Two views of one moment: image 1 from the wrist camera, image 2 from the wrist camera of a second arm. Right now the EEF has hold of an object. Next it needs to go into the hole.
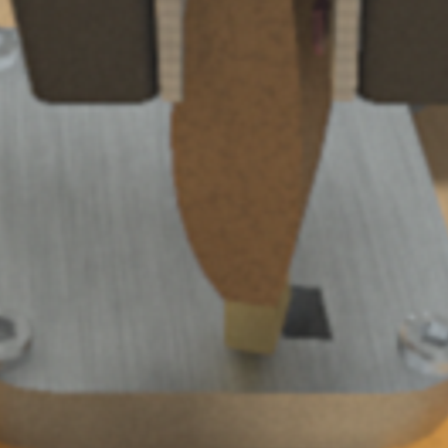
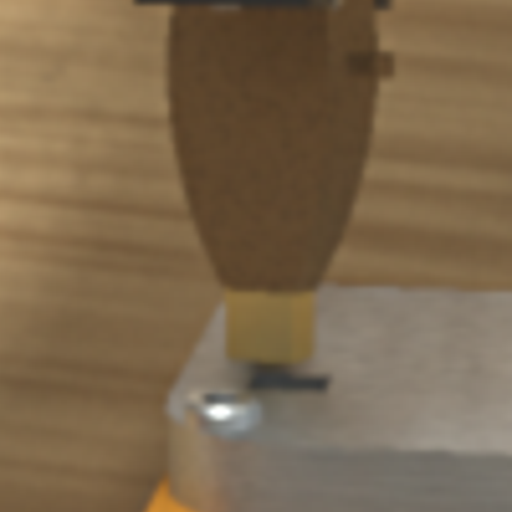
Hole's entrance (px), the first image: (302, 312)
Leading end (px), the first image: (257, 325)
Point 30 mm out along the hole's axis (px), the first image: (366, 47)
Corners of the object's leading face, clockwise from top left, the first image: (241, 295), (289, 302), (274, 357), (224, 349)
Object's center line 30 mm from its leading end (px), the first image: (257, 60)
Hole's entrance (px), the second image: (290, 382)
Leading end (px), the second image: (269, 359)
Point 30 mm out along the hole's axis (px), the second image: (291, 52)
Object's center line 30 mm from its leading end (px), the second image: (273, 30)
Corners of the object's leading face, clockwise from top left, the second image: (225, 359), (248, 353), (314, 359), (292, 365)
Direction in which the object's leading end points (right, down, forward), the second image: [-0.02, 0.98, 0.20]
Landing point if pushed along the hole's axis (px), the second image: (269, 366)
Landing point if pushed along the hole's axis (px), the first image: (256, 330)
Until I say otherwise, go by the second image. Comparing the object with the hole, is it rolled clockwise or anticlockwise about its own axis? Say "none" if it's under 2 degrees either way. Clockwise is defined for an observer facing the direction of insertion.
Clockwise
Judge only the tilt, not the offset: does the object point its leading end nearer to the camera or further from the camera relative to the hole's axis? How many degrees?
Nearer, 9.2 degrees
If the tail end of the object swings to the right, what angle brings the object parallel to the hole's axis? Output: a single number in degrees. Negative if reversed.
-0.5
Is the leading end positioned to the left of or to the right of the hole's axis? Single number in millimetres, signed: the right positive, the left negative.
-1.9
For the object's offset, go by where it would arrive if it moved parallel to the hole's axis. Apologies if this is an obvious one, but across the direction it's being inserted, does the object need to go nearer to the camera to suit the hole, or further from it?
nearer
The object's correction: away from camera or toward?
Toward the camera.
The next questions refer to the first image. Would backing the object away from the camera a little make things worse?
No
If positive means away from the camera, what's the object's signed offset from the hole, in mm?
-3.8 mm
